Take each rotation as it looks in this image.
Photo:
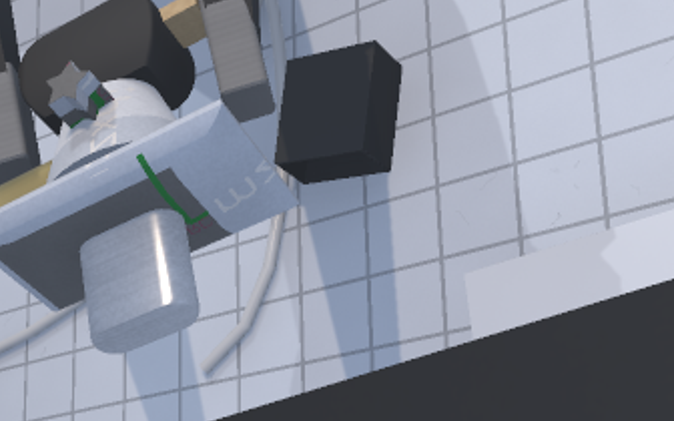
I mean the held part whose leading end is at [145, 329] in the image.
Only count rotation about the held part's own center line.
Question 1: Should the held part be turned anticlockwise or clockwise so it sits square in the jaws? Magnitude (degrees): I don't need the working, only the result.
clockwise, 14 degrees
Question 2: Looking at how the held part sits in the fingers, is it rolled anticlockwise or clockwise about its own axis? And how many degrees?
anticlockwise, 14 degrees
